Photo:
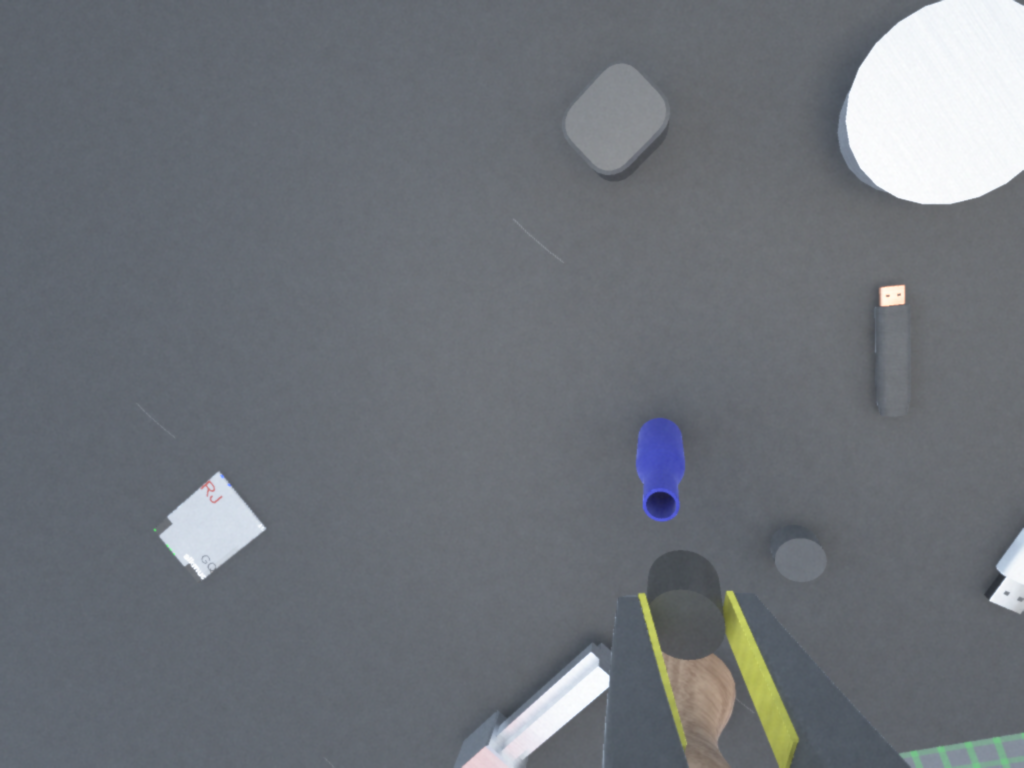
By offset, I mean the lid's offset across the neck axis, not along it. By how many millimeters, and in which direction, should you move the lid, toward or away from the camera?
11.3 mm away from the camera
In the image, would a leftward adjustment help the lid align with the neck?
Yes
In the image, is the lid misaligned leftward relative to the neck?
No
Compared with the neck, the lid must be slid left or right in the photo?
Left
